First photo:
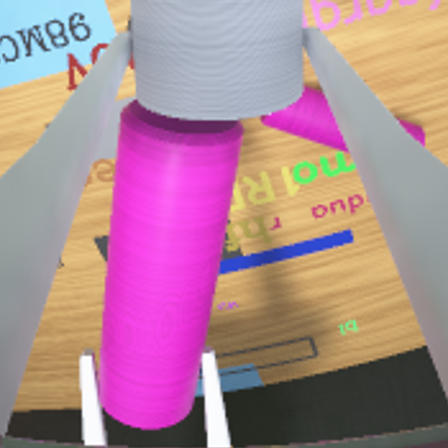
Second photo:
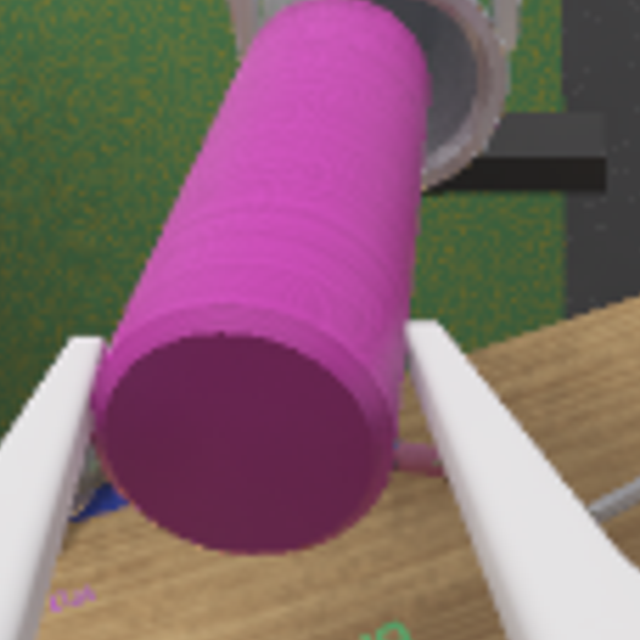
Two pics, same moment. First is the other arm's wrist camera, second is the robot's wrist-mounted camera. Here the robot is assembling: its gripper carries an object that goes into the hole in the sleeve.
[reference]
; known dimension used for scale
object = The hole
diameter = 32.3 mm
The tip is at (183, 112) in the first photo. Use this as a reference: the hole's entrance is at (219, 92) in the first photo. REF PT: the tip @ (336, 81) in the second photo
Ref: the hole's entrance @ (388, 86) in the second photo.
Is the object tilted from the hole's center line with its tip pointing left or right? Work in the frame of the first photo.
right

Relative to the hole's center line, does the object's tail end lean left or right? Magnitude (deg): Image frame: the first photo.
left, 10°

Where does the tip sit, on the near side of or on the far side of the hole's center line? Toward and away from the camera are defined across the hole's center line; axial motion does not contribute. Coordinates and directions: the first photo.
near side
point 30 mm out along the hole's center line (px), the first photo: (222, 195)
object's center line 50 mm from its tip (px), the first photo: (161, 272)
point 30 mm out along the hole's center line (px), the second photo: (411, 151)
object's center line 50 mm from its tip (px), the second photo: (302, 209)
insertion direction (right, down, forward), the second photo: [-0.04, -0.44, 0.90]
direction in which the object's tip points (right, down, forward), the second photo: [0.14, -0.45, 0.88]
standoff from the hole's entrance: 4.2 mm
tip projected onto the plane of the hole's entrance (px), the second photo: (334, 72)
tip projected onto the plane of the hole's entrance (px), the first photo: (182, 97)

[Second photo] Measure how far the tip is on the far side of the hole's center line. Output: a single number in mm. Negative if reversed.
-5.2

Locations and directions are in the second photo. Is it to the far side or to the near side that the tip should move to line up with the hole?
far side
